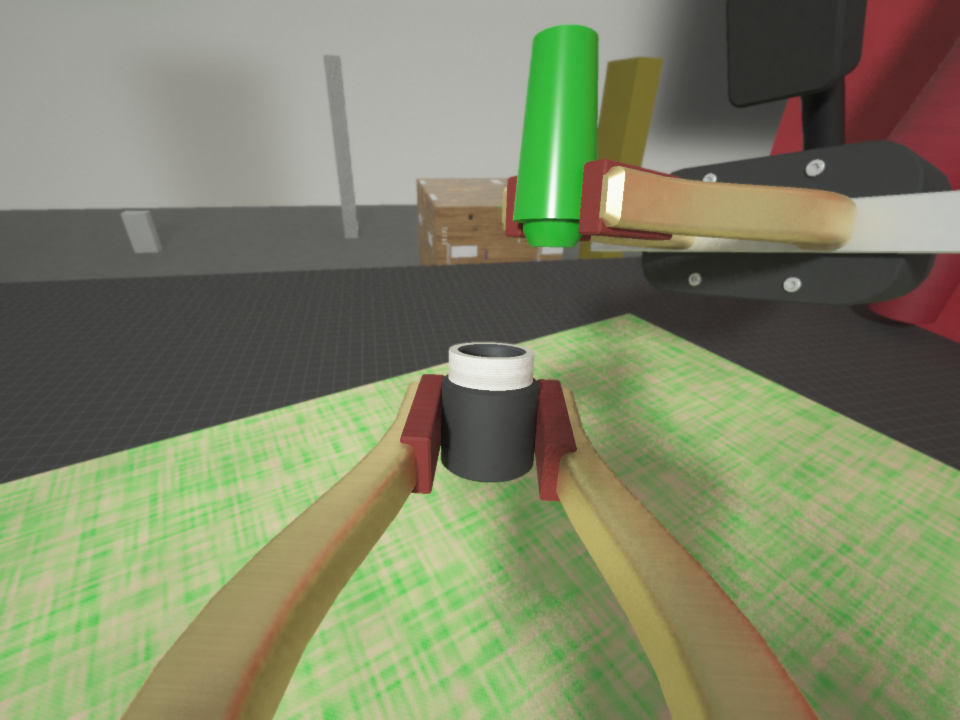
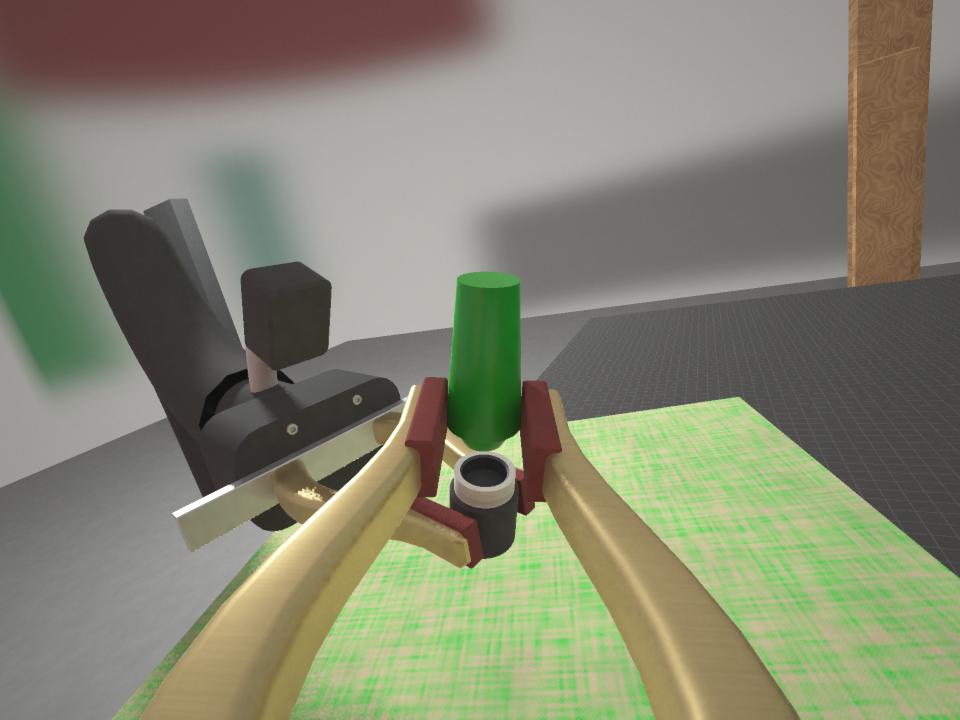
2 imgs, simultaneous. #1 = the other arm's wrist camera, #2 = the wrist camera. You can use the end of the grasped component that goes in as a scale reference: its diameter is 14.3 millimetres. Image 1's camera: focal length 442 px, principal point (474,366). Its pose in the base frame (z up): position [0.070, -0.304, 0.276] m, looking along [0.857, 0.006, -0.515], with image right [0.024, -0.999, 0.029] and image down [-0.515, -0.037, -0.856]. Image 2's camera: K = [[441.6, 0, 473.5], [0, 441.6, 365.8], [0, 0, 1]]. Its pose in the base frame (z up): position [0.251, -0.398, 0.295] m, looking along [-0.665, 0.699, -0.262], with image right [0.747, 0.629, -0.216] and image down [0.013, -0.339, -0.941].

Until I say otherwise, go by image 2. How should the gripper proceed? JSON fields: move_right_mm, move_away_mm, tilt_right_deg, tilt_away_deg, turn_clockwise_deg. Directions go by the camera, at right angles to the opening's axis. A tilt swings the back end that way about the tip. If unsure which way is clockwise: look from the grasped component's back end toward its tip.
{"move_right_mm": 0.8, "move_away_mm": 16.4, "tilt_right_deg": 0, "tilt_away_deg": -1, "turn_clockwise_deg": 0}
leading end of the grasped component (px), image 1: (552,246)
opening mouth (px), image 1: (491,350)
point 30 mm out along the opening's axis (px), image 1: (498,213)
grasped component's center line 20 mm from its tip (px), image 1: (557,155)
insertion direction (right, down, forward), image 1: [-0.03, 0.97, 0.23]
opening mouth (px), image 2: (484,470)
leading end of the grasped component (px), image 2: (483,439)
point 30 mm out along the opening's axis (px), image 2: (487,388)
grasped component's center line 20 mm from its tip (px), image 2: (485,371)
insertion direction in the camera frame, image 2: [-0.02, 0.89, 0.45]
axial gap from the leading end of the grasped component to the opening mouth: 23.8 mm
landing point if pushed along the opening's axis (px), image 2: (480,507)
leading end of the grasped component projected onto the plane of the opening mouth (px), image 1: (545,345)
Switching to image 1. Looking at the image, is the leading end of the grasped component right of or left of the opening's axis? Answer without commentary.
right
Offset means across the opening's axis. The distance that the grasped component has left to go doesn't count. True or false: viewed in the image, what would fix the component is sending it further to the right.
False
